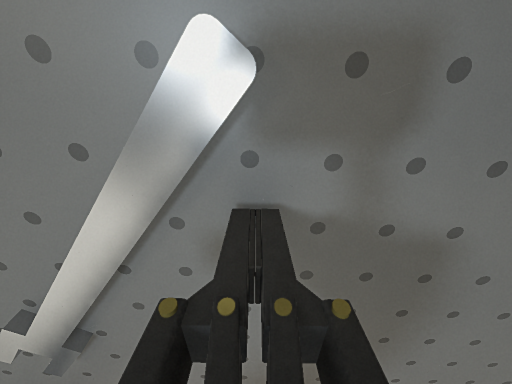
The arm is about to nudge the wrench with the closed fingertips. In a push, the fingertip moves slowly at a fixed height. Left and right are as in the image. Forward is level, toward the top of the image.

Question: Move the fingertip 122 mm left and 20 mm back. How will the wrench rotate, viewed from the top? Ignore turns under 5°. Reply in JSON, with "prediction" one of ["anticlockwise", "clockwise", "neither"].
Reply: {"prediction": "anticlockwise"}
